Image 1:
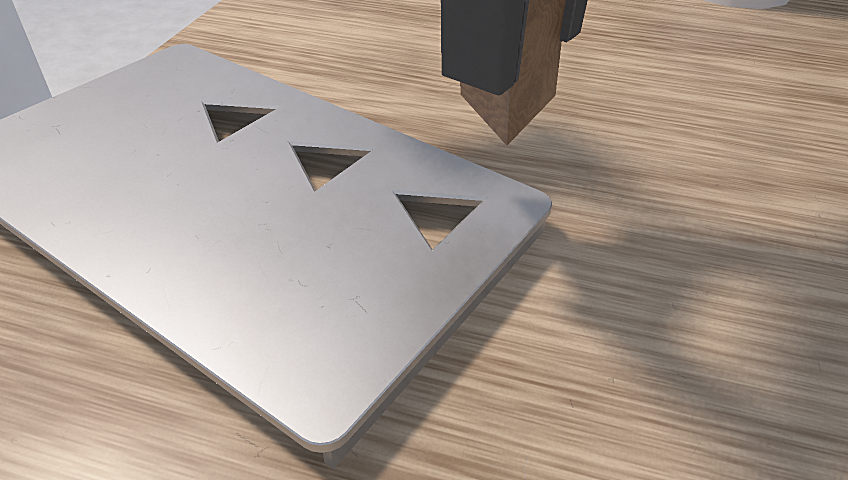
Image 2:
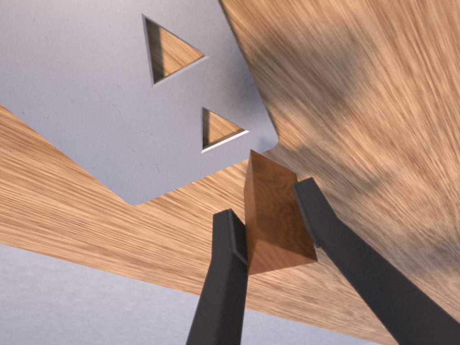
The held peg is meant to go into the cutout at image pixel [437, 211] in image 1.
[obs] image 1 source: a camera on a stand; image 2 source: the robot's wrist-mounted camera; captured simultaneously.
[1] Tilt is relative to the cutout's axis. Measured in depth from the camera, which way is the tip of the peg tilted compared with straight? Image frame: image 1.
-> Away from the camera
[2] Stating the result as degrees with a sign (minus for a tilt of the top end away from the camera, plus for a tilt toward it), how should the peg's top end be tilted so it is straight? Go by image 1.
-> -4°
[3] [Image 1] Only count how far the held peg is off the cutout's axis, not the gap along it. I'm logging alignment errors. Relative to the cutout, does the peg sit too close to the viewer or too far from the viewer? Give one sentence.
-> It sits too far from the viewer.
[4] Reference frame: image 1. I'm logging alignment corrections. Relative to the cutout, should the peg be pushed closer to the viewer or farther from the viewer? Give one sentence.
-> It should be pushed closer to the viewer.
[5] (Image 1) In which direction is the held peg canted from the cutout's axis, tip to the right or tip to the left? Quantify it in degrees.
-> right, 4°
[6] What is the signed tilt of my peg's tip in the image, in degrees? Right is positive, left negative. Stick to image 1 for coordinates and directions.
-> 4°
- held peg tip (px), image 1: [507, 110]
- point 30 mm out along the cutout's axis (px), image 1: [440, 132]
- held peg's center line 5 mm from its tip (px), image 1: [508, 96]
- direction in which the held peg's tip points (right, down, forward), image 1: [0.05, 0.69, 0.72]
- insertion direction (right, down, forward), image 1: [-0.02, 0.74, 0.67]
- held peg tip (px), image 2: [263, 171]
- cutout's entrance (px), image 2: [217, 131]
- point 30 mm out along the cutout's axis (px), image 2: [220, 165]
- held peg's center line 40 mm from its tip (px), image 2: [272, 243]
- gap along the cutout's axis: 33.3 mm
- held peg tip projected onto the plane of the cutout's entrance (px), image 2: [252, 133]
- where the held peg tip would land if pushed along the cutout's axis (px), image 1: [496, 198]
